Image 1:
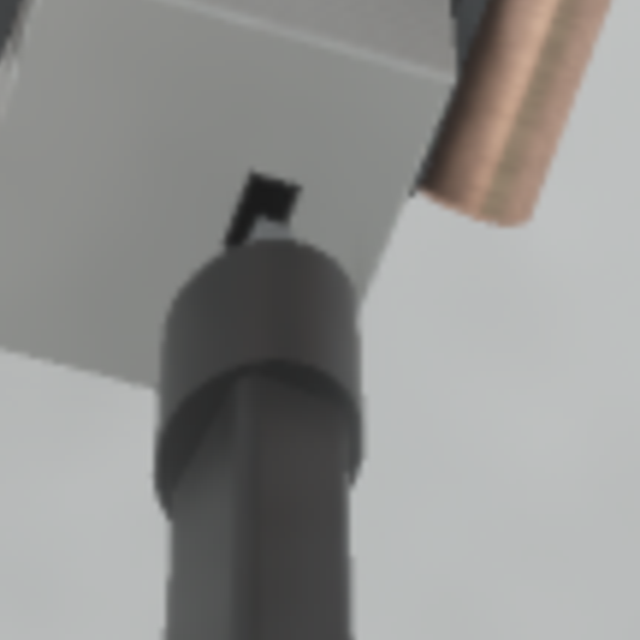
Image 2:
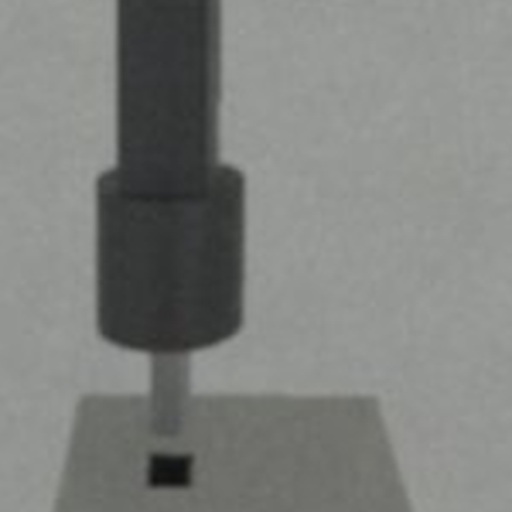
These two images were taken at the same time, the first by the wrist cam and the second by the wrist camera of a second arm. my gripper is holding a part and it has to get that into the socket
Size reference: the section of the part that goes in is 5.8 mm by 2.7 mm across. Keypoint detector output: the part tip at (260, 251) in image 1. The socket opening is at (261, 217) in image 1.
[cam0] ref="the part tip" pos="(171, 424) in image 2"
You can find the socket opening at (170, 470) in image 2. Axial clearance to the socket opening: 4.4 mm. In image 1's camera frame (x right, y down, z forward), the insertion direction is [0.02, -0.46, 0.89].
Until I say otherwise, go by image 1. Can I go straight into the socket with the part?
Not yet. Turn the part 7 deg anticlockwise, as seen from its tail end. Then slide it straight in.
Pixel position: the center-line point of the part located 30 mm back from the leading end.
(257, 538)
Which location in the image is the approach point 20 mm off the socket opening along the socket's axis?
(256, 389)
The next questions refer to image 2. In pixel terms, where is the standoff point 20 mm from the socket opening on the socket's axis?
(172, 255)
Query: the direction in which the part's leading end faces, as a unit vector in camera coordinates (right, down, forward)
[-0.01, 0.99, 0.14]
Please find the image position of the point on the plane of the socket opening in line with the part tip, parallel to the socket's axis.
(170, 470)
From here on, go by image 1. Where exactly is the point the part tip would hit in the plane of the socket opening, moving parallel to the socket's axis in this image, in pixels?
(261, 216)
